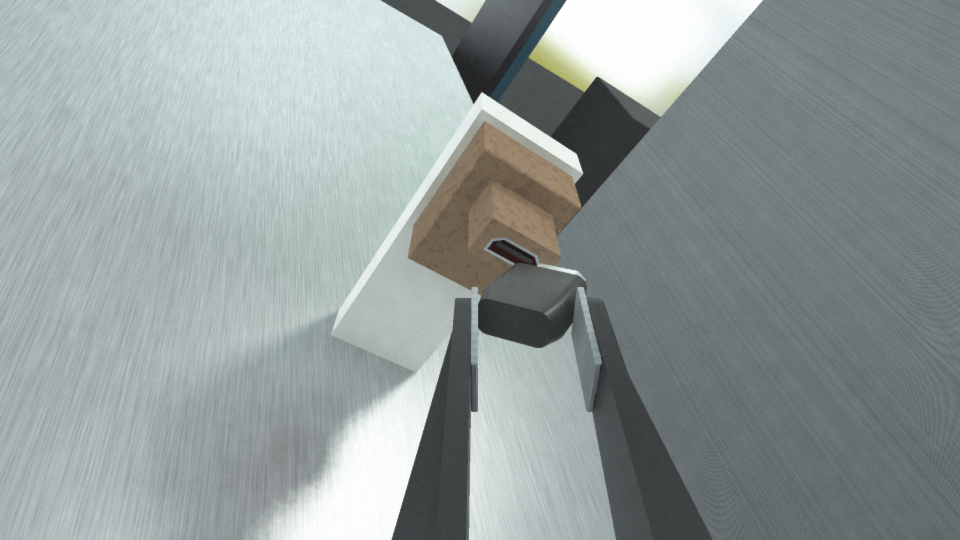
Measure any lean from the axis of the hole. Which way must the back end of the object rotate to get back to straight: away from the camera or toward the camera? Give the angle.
Away from the camera, 20°
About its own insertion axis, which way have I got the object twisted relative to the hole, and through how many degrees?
Counterclockwise, through 33 degrees.
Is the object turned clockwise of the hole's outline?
No.
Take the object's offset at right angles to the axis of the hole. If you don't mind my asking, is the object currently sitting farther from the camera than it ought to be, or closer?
farther
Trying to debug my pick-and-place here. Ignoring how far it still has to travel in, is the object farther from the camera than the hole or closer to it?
Farther
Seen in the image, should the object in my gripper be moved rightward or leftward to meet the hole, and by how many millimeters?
Leftward, 10.4 mm
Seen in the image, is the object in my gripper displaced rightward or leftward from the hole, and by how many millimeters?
Rightward, 10.4 mm
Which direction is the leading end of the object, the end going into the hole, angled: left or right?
right
